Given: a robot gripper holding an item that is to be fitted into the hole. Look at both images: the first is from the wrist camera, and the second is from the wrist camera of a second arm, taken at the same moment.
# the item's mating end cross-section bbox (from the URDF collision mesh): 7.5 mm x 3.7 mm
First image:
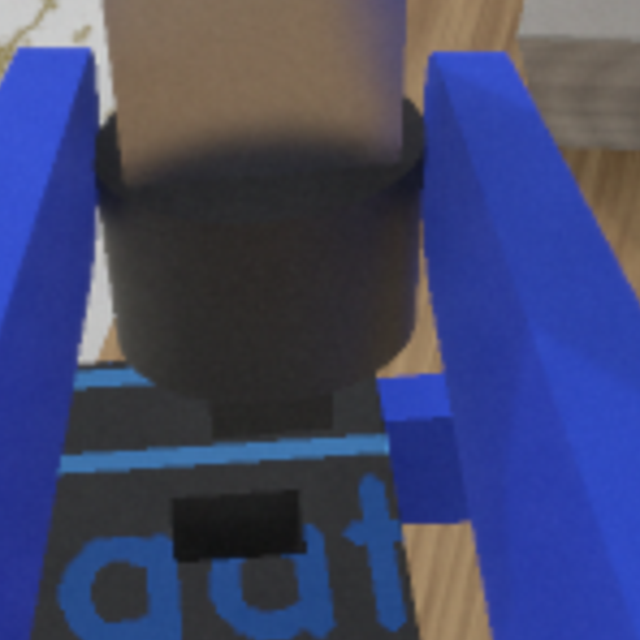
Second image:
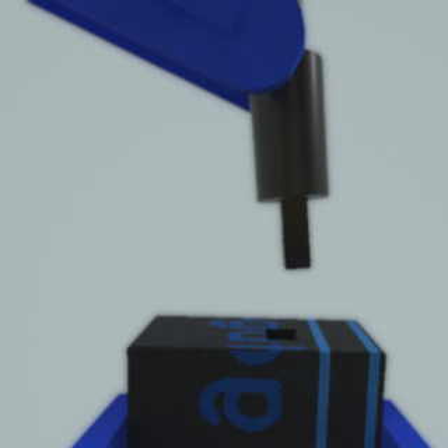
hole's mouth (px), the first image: (238, 525)
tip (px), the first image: (270, 408)
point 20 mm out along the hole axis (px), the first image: (240, 335)
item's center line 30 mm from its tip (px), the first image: (257, 112)
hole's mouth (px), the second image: (281, 334)
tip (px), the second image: (296, 268)
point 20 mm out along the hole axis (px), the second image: (286, 197)
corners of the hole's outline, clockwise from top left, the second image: (265, 328), (295, 329), (299, 340), (266, 339)
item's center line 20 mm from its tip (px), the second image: (288, 124)
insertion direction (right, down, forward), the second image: [-0.02, 0.98, 0.20]
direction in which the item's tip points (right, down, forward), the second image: [0.07, 0.99, 0.15]
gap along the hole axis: 10.1 mm
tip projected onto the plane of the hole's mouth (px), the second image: (294, 337)
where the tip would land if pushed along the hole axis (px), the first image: (267, 500)

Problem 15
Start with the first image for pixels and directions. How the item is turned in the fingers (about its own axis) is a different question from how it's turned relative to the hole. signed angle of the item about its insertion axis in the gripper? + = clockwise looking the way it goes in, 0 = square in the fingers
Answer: -5°

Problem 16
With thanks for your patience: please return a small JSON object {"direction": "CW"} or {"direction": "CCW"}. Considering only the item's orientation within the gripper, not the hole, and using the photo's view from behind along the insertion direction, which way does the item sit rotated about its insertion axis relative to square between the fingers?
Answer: {"direction": "CCW"}

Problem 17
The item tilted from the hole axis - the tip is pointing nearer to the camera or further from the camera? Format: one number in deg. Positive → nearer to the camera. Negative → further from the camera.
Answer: -6

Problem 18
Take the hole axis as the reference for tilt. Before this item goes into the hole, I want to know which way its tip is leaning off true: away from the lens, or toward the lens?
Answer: Away from the lens

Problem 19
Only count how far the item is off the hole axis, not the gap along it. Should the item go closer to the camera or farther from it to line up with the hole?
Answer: Closer

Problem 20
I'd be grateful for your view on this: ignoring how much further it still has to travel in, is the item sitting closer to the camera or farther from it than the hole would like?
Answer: farther

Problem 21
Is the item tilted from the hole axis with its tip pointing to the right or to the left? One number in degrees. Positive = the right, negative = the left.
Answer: 2

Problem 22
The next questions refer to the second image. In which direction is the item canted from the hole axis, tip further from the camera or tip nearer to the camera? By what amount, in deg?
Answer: nearer, 2 degrees

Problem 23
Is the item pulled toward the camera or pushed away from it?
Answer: pulled

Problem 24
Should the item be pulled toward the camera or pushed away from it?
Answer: pushed
